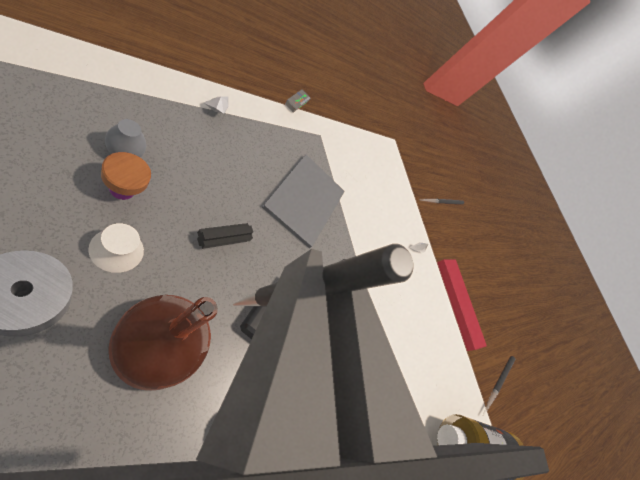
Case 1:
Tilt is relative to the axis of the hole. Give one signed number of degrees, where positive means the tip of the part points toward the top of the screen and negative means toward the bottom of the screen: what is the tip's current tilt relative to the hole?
12
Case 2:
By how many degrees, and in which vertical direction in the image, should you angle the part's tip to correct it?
12° down
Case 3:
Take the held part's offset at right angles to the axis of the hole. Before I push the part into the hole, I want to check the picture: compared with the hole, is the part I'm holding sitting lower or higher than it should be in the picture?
higher
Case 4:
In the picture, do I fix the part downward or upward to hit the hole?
Fix it downward in the picture.
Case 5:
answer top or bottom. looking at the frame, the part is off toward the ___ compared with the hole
top
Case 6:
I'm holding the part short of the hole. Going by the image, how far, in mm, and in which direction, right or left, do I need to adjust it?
12.2 mm, left
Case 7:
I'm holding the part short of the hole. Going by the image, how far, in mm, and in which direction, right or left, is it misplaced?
12.2 mm, right
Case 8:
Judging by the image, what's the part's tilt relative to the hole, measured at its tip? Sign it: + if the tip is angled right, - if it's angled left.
6°
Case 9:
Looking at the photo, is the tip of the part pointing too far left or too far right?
It's pointing too far right.
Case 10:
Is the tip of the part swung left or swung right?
It's swung right.
